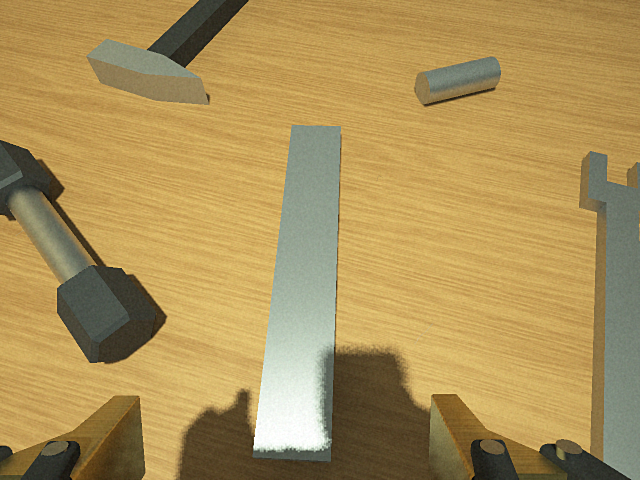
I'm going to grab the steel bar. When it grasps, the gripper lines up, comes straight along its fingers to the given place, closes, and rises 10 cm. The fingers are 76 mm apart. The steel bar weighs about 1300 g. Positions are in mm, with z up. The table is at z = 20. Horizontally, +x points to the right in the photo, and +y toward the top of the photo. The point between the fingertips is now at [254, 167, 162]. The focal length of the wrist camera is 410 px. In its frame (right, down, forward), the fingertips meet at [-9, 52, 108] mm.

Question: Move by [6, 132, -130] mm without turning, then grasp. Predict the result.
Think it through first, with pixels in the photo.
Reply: Open fingertips: [263, 249] and [371, 248]
Their height above the table: 12 mm
Way in: clear.
The fingers overlap it by 14 mm from their tips.
Width at the pads: 42 mm
Once gripped, the pads press on it head-on.
Weight: about 1300 g
Center of mass: [307, 259]
The pads can hold that.
Answer: It's held firmly, and lifts cleanly.

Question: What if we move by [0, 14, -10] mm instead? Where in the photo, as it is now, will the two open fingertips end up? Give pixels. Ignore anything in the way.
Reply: [165, 386] and [415, 385]

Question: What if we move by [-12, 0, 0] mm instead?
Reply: [97, 436] and [384, 435]
